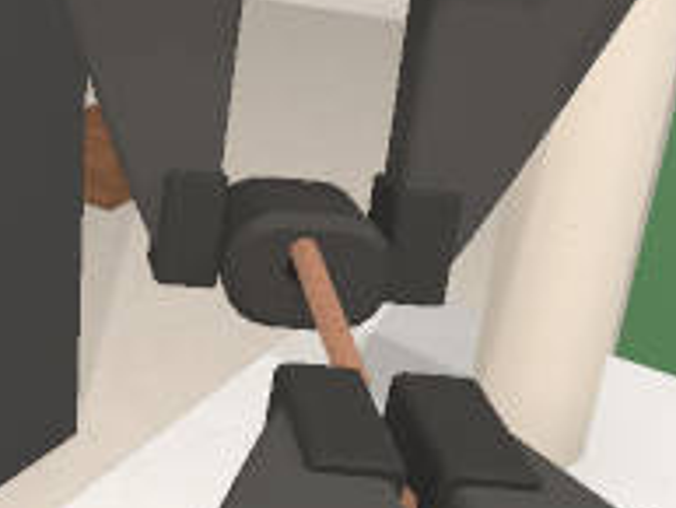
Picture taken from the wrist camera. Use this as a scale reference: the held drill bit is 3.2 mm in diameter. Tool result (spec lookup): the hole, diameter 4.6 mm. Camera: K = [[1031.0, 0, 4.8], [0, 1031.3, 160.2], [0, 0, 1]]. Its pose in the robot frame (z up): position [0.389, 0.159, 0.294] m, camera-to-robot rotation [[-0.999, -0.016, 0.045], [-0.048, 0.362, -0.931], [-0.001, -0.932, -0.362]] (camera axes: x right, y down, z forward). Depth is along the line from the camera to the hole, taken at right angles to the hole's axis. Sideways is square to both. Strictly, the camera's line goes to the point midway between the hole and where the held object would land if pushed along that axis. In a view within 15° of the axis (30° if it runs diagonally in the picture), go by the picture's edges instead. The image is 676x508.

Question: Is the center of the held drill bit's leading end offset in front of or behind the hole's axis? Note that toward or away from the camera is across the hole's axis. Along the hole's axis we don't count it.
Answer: in front
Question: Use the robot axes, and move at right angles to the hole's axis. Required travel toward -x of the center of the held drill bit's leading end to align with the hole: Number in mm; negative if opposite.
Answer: 1.0
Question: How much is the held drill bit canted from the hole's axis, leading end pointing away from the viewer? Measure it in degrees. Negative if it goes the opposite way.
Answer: -10
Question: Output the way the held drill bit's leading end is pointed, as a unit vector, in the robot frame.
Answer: [0.00, -0.99, 0.12]
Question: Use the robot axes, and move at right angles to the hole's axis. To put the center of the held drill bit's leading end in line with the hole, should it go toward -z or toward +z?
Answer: -z
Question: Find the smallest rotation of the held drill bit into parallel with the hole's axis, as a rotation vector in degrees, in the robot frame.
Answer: [12, 0, 0]
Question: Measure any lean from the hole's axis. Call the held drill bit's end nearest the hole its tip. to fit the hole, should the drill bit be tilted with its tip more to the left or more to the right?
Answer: left
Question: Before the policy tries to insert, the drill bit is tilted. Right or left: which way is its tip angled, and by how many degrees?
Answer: Right, 6 degrees
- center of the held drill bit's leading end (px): (303, 248)
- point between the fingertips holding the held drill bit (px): (365, 417)
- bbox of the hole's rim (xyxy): [286, 254, 323, 287]
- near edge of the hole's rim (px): (295, 256)
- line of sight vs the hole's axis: 26°
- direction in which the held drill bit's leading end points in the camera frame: [0.05, -0.47, 0.88]
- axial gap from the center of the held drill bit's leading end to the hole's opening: 2.3 mm
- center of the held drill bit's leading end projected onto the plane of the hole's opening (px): (299, 241)
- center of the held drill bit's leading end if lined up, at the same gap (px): (309, 278)
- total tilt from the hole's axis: 12°
